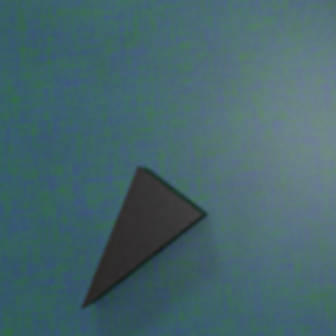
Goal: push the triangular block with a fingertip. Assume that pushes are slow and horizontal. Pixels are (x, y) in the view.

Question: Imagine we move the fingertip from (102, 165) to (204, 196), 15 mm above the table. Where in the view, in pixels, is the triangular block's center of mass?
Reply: (146, 228)

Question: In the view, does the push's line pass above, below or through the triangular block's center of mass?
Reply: Above it

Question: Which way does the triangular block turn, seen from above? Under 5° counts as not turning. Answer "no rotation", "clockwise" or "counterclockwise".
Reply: clockwise
